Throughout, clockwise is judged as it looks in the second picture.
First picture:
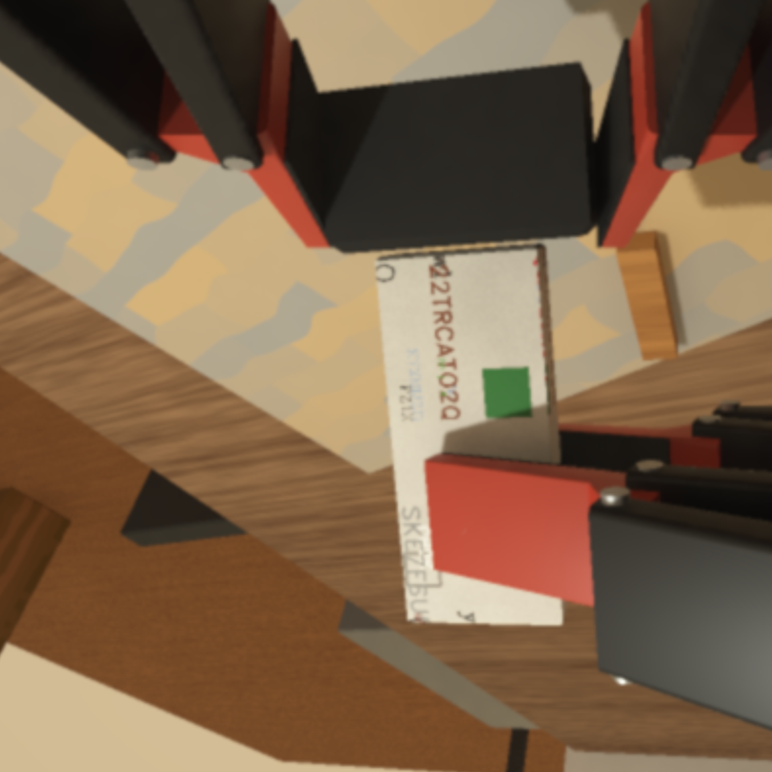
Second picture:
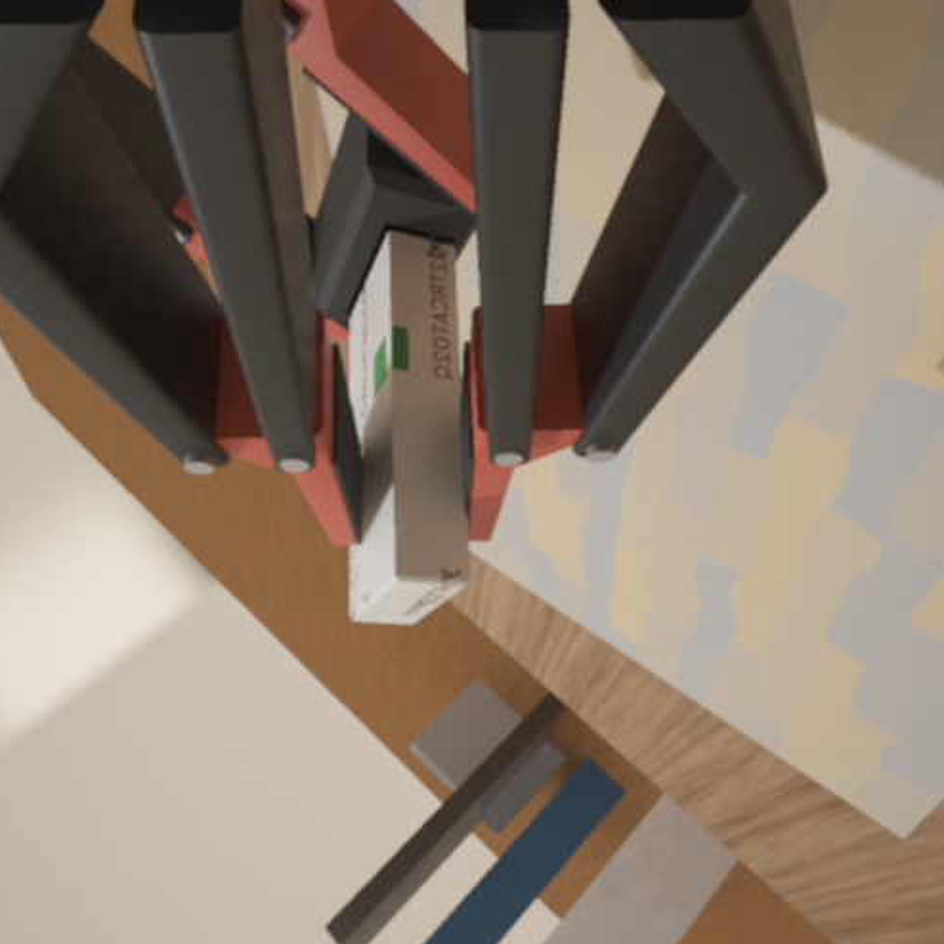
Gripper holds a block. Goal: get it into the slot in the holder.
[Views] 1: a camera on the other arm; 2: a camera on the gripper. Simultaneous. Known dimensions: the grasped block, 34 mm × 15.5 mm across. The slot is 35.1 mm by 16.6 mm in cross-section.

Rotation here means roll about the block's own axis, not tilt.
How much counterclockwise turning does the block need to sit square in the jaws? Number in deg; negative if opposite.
20.8
